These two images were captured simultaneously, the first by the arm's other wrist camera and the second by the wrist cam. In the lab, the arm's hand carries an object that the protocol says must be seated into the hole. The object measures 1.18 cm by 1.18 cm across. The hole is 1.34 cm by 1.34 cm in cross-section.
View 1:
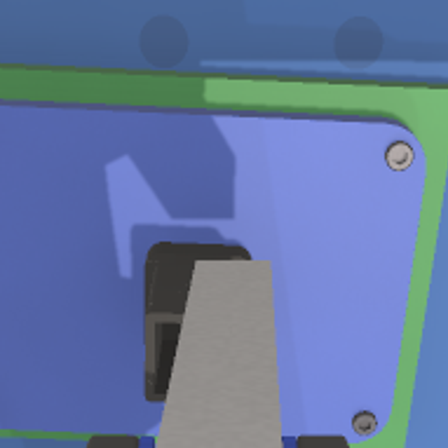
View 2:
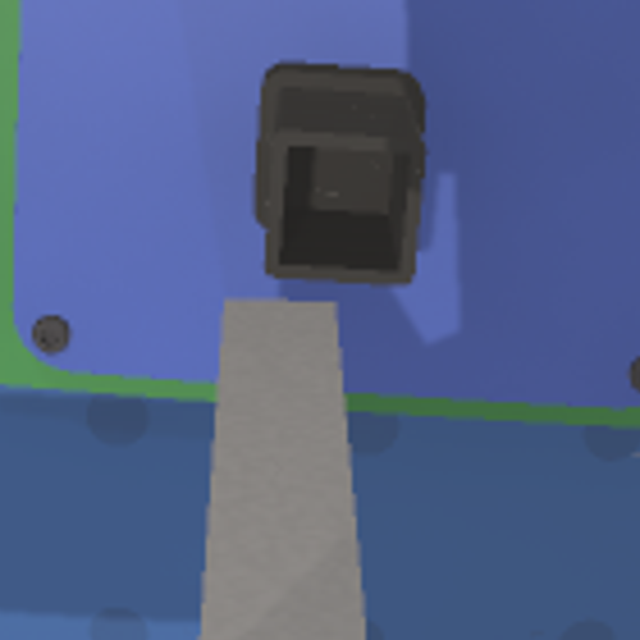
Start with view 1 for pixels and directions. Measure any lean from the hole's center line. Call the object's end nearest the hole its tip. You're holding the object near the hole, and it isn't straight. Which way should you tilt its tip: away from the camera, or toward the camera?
toward

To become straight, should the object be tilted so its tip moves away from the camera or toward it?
It should be tilted so its tip moves toward the camera.

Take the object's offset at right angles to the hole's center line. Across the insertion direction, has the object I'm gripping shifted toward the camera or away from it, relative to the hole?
It has shifted toward the camera.

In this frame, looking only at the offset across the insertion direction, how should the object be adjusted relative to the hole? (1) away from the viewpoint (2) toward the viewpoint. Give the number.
1

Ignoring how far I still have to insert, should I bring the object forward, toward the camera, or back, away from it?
I should bring it back.

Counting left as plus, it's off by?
-6.2 mm

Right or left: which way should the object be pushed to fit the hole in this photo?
It should be pushed to the left.

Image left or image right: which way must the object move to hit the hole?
Image left
